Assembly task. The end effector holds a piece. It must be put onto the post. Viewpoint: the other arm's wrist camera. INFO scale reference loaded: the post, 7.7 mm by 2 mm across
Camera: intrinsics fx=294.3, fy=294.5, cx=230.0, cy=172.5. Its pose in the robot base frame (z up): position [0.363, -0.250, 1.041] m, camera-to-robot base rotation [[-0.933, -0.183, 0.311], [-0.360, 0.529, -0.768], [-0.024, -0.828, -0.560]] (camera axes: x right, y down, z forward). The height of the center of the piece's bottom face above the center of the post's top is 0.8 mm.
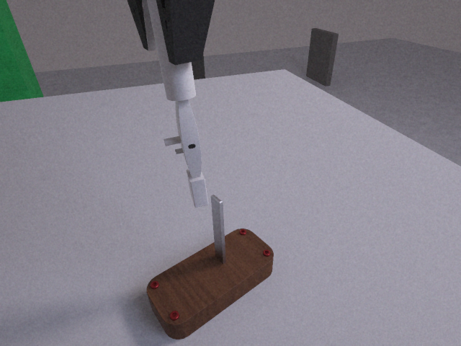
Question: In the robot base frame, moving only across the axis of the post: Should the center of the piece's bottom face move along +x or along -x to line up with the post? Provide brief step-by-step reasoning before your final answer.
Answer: Move right ≈ 8.5 mm, along [-0.88, -0.47, 0.00]
Move to the far side ≈ 1.0 mm, along [0.47, -0.88, 0.00]
x: 8.5 × -0.88 + 1.0 × 0.47 = -7.0 mm
Answer: -x
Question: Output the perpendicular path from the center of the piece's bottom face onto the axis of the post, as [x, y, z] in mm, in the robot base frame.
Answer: [-7.0, -4.8, 0.0]
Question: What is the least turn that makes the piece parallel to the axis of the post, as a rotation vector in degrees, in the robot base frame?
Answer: [-3, -5, 0]
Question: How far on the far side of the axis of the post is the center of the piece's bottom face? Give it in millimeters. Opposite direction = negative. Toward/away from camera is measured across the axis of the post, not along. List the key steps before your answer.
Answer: Lower end at (199, 199), post at (216, 198)
Gap along the axis ≈ 0.8 mm
Pushed straight on, it lands at (199, 200)
Its miss has a component of 1.3 px to the near side
Scale that way ≈ 1.28 px/mm
Offset = 1.3 / 1.28 = 1.0 mm
Answer: -1.0
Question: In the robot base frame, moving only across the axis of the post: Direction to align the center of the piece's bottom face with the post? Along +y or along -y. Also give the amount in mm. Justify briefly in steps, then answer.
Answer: Move right ≈ 8.5 mm, along [-0.88, -0.47, 0.00]
Move to the far side ≈ 1.0 mm, along [0.47, -0.88, 0.00]
y: 8.5 × -0.47 + 1.0 × -0.88 = -4.9 mm
Answer: -y, 4.9 mm
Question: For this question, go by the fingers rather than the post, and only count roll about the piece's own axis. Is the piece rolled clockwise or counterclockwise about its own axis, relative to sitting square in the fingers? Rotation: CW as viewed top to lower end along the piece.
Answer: clockwise
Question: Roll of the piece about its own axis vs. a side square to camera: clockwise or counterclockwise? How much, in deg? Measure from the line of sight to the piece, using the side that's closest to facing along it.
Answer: counterclockwise, 6 degrees
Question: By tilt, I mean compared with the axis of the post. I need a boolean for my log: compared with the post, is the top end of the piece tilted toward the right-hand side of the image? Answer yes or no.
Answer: no
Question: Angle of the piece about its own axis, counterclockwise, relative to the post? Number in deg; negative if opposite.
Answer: -21
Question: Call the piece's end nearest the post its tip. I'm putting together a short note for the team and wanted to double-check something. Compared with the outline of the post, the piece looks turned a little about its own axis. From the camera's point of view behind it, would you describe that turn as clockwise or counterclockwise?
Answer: Clockwise
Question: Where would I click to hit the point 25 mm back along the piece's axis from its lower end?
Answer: (191, 153)
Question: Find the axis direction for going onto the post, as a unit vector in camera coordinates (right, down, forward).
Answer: [0.02, 0.83, 0.56]
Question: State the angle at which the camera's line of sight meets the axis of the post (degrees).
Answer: 51 degrees
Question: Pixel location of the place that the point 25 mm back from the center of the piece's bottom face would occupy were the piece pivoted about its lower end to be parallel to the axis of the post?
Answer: (194, 155)
